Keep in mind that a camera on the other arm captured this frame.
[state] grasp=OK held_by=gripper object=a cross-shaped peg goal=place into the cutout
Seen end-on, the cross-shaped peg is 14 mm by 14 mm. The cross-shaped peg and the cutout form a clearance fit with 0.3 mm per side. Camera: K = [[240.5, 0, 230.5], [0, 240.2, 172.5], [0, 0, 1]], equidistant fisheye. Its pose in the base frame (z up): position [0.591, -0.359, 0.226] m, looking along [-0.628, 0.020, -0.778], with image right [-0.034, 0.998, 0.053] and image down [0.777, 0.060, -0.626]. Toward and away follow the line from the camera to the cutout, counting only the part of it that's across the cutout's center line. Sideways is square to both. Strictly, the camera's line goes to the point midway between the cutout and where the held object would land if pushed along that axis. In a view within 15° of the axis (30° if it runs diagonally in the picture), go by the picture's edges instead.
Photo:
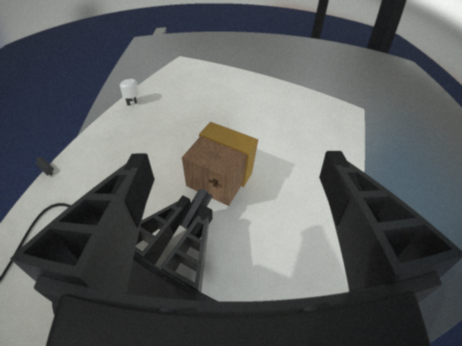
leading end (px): [205, 192]
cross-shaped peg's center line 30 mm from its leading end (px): [190, 219]
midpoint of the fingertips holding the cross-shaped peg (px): [197, 206]
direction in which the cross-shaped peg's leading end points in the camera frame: [0.45, -0.80, 0.41]
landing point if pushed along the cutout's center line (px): [212, 182]
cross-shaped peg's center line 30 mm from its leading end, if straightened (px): [189, 217]

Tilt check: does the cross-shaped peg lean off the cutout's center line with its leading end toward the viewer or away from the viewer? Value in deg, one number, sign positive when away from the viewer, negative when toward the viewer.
-11

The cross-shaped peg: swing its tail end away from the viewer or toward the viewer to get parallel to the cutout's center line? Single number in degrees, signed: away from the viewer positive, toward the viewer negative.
-11

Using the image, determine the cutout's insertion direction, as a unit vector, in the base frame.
[-0.91, 0.42, 0.00]

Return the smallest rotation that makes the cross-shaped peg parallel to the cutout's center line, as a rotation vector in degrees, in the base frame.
[-5, -11, 0]

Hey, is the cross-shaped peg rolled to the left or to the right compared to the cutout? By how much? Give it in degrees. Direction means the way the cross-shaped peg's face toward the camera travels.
Unclear from this view: probably between 10° left and 22° right. A closer look or another angle would help.

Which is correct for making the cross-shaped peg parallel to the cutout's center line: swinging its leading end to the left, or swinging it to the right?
right

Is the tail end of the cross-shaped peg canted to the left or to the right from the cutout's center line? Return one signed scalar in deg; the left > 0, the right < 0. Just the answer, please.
-4

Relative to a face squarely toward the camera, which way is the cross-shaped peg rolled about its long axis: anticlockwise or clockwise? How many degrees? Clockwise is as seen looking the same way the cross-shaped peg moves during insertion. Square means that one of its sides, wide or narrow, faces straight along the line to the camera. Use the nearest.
Can't tell exactly from this view: probably between 5° anticlockwise and 37° anticlockwise. A closer look or another angle would help.
